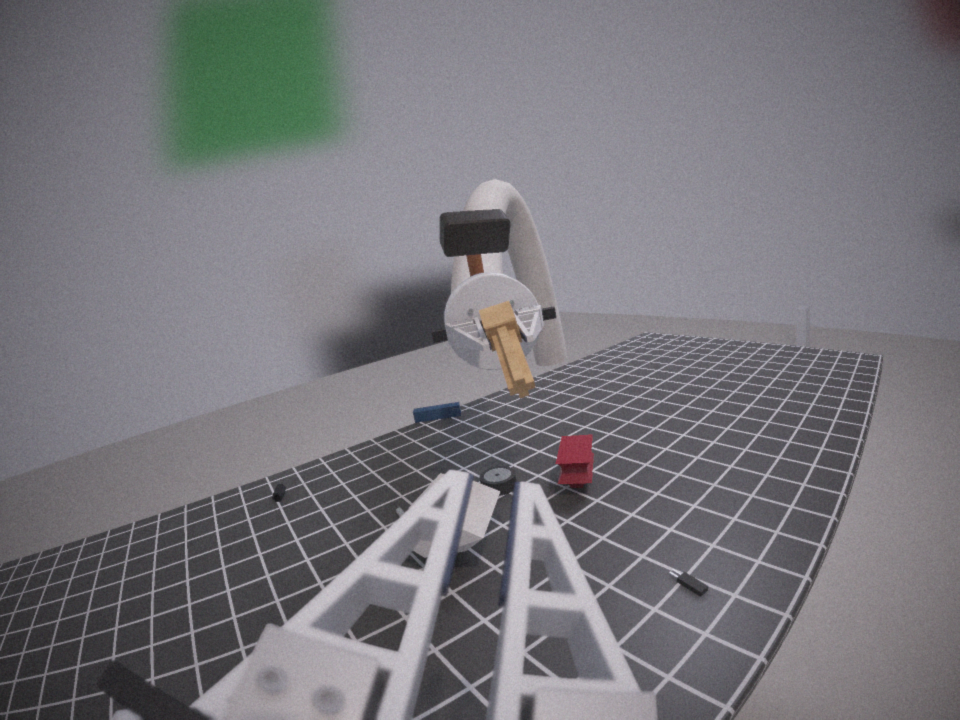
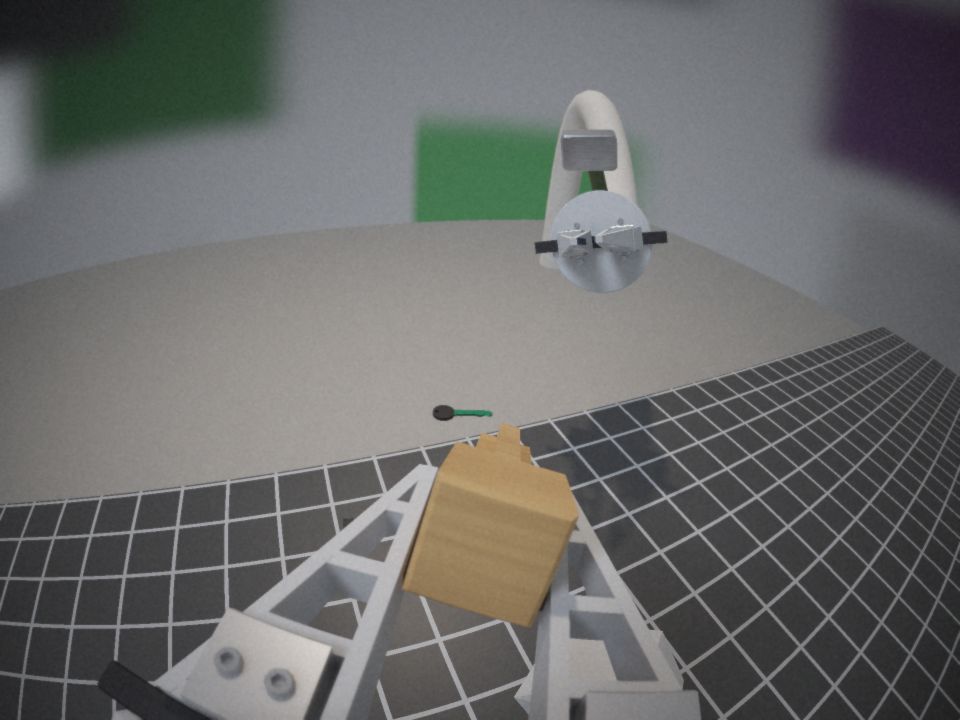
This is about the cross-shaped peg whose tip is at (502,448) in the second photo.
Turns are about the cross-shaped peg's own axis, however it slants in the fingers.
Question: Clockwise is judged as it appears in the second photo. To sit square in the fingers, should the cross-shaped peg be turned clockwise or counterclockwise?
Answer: Counterclockwise
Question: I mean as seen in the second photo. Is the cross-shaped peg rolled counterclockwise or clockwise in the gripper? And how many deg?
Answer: 8° clockwise
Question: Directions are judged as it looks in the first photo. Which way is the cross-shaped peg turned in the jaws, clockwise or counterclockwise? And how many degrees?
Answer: 8° counterclockwise
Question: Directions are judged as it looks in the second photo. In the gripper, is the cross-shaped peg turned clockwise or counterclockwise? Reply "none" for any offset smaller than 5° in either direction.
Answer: Clockwise
